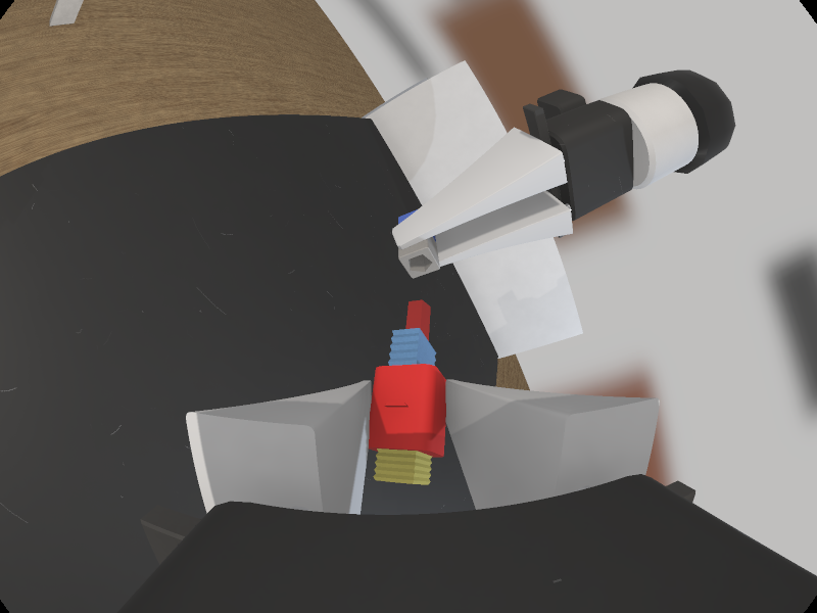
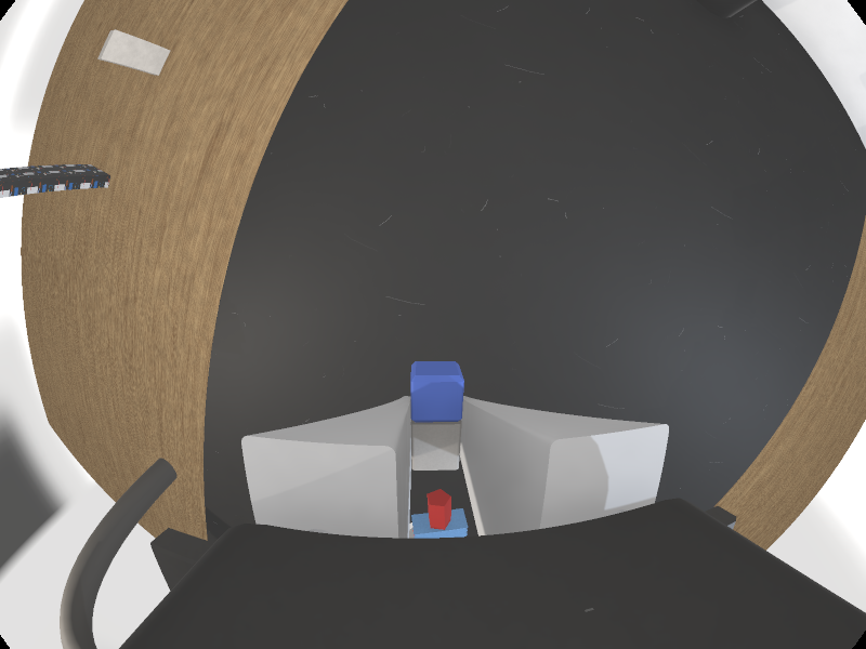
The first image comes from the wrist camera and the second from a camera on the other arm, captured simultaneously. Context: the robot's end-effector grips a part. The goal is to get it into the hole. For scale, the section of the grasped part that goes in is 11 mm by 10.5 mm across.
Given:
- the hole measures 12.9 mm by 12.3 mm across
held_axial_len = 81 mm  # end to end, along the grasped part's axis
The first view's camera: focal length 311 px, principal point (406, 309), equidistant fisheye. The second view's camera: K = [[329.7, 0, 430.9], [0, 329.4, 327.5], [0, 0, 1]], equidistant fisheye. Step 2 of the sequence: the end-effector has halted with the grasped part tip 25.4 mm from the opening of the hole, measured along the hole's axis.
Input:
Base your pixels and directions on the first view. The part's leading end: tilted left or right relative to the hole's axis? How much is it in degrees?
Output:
Right, 7.1°
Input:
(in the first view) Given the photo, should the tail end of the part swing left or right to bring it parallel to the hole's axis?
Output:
Right
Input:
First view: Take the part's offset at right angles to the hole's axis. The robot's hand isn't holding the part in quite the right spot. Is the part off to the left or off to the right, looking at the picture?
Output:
It's off to the left.
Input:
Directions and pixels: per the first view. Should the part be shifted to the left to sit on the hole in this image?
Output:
No
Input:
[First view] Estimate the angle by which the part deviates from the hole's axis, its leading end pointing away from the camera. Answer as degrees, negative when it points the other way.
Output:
-6.0
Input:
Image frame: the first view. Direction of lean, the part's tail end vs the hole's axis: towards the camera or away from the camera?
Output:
Away
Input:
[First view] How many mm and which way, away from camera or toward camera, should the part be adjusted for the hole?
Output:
3 mm toward the camera.
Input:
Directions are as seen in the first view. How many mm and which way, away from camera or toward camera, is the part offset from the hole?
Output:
3 mm away from the camera.
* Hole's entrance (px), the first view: (419, 263)
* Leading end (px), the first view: (418, 305)
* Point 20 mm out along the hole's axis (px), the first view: (422, 292)
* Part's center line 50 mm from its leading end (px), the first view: (409, 408)
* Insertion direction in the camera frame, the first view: [-0.03, -0.78, 0.62]
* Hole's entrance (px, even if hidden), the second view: (434, 457)
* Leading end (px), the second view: (438, 497)
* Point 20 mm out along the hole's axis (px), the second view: (433, 494)
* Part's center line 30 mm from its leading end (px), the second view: (439, 532)
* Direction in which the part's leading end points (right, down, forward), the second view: [-0.03, -0.92, -0.39]
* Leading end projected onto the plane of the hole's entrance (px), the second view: (440, 453)
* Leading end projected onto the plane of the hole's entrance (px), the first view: (416, 268)
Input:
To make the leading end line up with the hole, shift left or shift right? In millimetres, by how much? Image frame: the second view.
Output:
Left, 2 mm
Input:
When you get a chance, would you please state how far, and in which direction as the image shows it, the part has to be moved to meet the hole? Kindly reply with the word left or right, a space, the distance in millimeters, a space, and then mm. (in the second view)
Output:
left 2 mm
